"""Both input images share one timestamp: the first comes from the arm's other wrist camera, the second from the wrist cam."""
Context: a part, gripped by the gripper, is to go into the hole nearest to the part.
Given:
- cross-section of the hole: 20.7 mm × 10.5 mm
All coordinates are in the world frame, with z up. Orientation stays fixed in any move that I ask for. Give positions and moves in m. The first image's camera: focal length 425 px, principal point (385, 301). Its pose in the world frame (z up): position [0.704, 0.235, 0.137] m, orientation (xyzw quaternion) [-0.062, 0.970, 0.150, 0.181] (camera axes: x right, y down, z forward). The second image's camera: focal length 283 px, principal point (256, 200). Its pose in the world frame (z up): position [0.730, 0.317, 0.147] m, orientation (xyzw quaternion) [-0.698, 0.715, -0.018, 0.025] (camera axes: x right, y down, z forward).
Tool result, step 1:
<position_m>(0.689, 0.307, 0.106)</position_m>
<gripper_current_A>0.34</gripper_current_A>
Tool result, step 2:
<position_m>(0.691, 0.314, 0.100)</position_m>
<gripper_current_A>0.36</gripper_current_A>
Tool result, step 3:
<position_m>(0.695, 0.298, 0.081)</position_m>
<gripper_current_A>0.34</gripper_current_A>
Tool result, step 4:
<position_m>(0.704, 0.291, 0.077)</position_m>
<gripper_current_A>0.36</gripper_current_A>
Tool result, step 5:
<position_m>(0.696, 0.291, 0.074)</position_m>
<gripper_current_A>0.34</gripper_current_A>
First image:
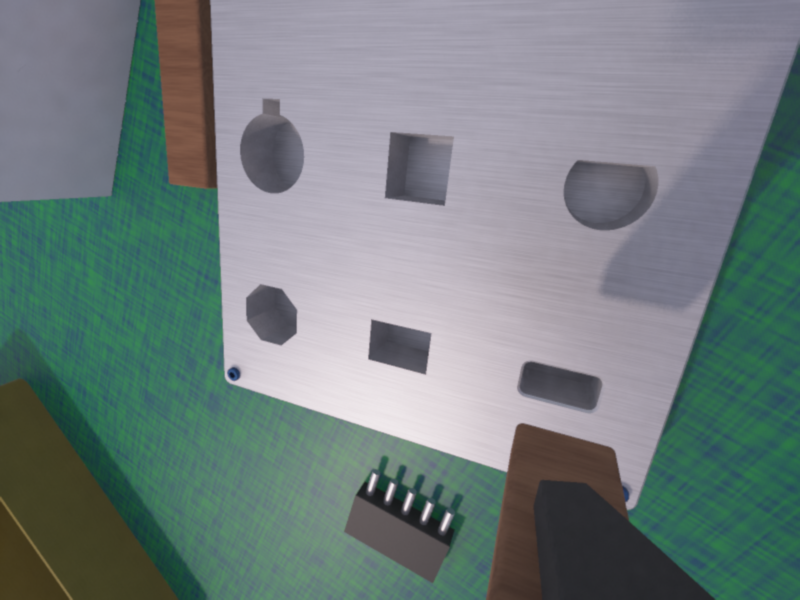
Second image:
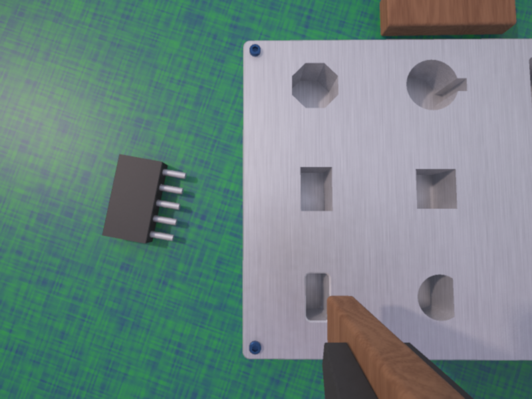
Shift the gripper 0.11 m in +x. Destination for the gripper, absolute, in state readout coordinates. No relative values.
(0.806, 0.291, 0.074)
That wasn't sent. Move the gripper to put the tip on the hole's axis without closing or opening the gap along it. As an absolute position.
(0.696, 0.292, 0.074)
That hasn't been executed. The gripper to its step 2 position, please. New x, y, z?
(0.691, 0.314, 0.100)
